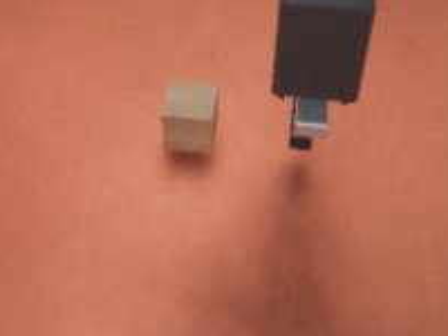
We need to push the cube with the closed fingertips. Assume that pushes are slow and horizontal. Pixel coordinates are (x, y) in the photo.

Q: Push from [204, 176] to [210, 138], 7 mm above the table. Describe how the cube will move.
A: It slides, and turns counterclockwise by about 40° (seen from above).
